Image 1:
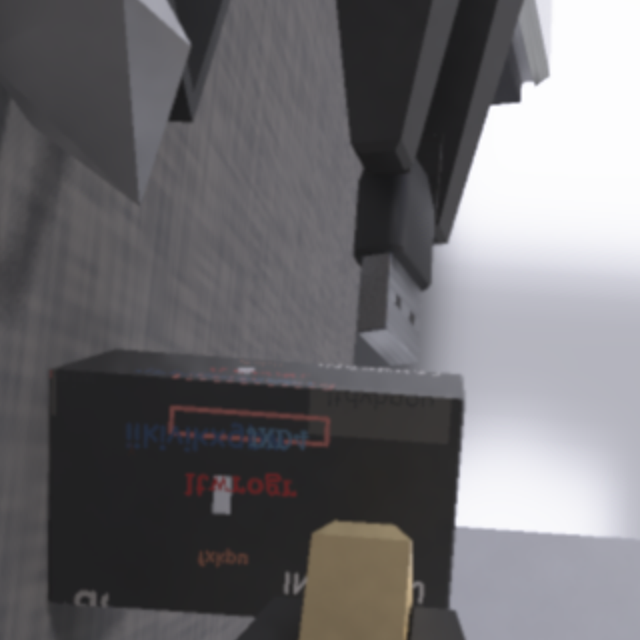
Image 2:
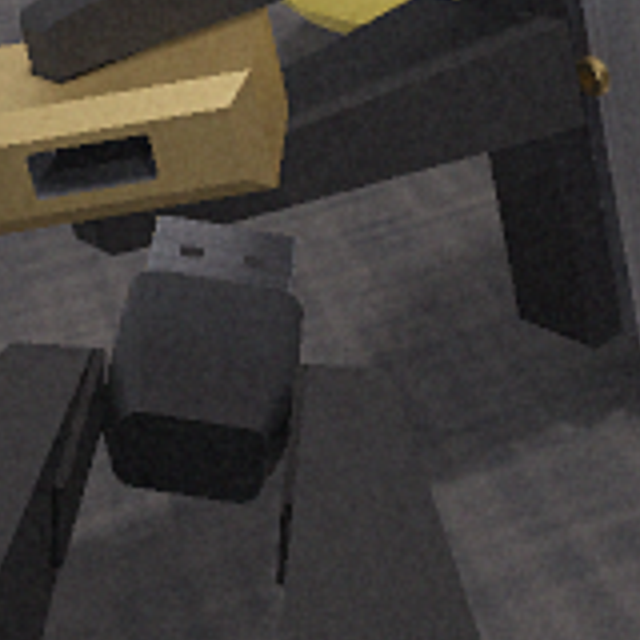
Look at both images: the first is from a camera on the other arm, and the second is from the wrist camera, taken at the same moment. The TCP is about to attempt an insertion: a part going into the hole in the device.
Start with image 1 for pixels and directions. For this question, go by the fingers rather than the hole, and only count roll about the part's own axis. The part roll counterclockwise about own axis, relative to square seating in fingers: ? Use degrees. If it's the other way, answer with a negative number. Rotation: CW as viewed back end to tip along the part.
-5.9

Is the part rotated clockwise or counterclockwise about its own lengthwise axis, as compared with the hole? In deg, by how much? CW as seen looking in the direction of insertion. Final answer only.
21.1 deg clockwise

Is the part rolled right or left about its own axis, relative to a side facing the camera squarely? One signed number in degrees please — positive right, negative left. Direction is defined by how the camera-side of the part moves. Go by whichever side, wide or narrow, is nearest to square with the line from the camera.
-24.0

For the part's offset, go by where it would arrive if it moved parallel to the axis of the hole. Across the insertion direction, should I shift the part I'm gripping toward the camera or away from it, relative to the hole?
I should shift it away from the camera.

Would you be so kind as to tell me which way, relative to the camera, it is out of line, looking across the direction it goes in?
Toward the camera

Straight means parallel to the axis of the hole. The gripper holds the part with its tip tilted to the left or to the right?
The tip is tilted to the right.

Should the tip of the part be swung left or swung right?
It should be swung left.
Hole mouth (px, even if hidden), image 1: (370, 548)
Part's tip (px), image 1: (388, 348)
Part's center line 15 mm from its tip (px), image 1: (393, 255)
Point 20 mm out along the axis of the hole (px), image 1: (383, 420)
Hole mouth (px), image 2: (92, 166)
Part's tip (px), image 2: (224, 247)
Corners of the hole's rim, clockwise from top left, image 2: (24, 154), (148, 133), (159, 179), (36, 200)
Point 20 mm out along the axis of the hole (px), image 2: (56, 259)
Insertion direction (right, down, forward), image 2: [0.01, -0.29, 0.96]
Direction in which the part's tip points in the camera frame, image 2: [0.00, -0.32, 0.95]
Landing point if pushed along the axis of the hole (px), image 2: (247, 132)
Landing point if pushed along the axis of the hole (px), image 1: (371, 521)
